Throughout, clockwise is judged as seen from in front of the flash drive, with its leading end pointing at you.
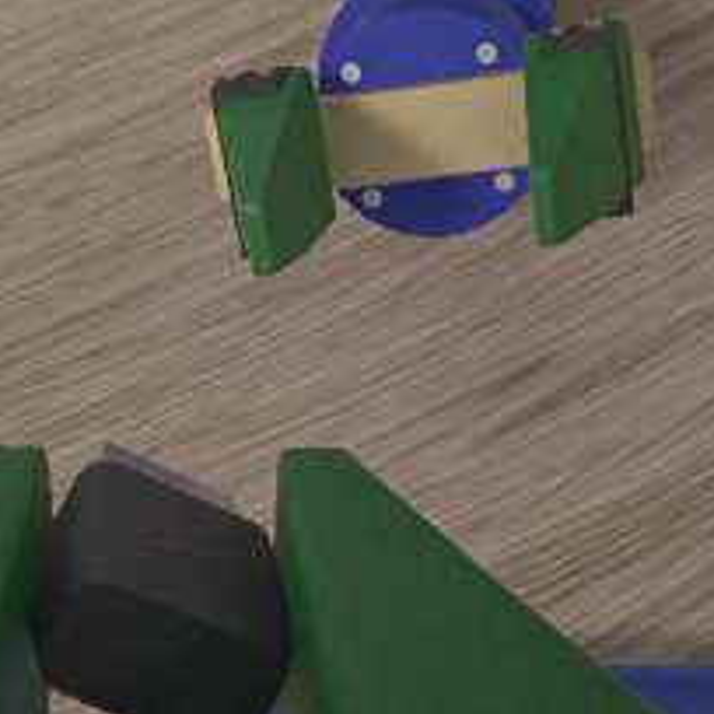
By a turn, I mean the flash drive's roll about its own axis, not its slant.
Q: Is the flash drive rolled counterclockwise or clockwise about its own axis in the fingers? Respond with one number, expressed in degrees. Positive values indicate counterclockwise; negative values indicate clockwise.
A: +26
